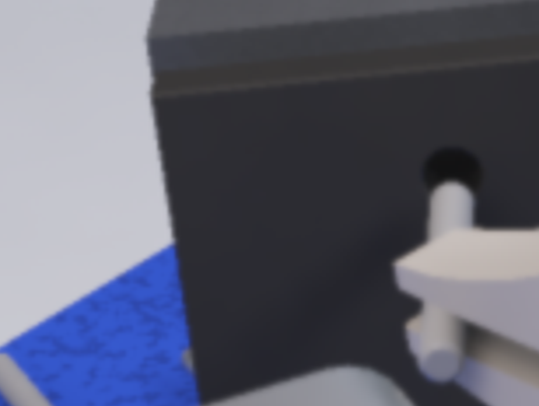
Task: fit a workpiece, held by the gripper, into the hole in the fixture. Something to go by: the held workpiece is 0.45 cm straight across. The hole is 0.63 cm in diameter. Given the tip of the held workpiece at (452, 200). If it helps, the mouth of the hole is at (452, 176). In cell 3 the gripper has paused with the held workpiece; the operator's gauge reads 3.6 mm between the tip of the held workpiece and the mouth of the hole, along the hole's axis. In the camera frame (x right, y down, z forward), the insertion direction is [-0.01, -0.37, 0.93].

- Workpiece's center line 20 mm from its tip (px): (446, 284)
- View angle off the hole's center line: 25°
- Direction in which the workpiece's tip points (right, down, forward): [-0.01, -0.38, 0.93]
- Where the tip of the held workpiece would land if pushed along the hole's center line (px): (453, 186)
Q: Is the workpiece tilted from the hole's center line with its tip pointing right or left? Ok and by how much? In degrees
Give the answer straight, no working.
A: 0°
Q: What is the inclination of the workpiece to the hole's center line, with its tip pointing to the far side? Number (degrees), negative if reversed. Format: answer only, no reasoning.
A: 0
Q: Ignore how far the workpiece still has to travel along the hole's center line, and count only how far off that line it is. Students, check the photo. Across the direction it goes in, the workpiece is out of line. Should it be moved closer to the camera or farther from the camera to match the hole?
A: Closer
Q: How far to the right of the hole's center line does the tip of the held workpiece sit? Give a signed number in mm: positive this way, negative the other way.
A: 0.1
